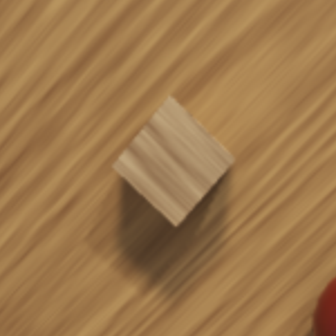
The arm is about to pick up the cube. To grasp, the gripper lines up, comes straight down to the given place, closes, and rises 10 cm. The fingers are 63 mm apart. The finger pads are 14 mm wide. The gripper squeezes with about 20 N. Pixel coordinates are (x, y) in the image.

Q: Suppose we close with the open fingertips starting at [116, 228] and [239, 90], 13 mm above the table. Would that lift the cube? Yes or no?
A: Yes
